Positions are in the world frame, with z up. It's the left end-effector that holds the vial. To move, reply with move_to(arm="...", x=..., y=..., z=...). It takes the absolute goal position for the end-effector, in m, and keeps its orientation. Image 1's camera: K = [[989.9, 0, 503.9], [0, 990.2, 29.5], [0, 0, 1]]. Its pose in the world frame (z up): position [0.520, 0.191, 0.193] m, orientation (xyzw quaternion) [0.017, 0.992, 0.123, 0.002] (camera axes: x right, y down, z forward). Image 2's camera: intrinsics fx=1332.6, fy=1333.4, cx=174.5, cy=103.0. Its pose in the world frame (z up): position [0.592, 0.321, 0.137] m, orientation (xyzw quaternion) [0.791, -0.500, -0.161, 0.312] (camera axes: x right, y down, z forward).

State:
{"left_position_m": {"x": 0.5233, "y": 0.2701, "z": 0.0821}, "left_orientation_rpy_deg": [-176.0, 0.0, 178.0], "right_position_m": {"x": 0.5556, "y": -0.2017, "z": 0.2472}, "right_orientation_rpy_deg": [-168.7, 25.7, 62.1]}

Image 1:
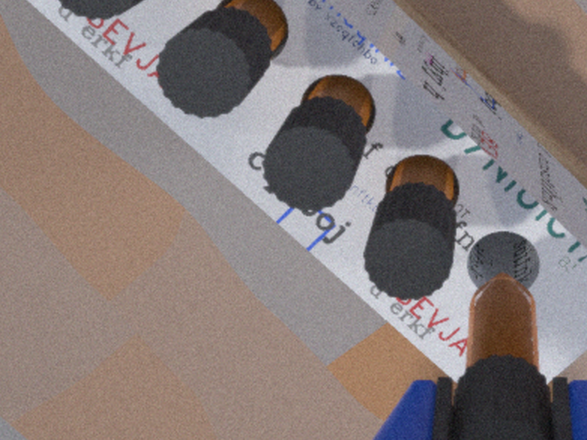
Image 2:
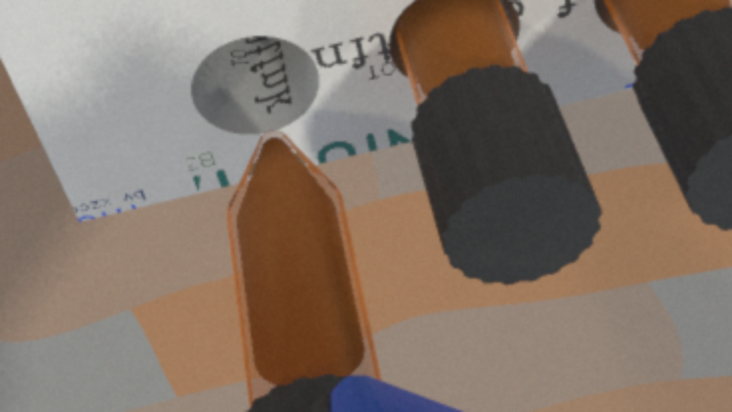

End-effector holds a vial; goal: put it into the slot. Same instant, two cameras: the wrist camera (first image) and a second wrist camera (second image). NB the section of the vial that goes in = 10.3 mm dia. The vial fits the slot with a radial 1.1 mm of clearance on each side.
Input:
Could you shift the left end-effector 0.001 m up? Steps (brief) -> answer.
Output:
Now at {"x": 0.5233, "y": 0.2701, "z": 0.0821}
Move by {"x": 0.0000, "y": 0.0000, "z": 0.0010}
x: 0.5233 + 0.0000 = 0.5233
y: 0.2701 + 0.0000 = 0.2701
z: 0.0821 + 0.0010 = 0.0831
So: move_to(arm="left", x=0.5233, y=0.2701, z=0.0831)
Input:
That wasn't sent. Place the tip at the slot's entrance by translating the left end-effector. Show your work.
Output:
Now at {"x": 0.5233, "y": 0.2701, "z": 0.0821}
Move by {"x": -0.0001, "y": 0.0010, "z": -0.0072}
x: 0.5233 - 0.0001 = 0.5232
y: 0.2701 + 0.0010 = 0.2711
z: 0.0821 - 0.0072 = 0.0749
So: move_to(arm="left", x=0.5232, y=0.2711, z=0.0749)
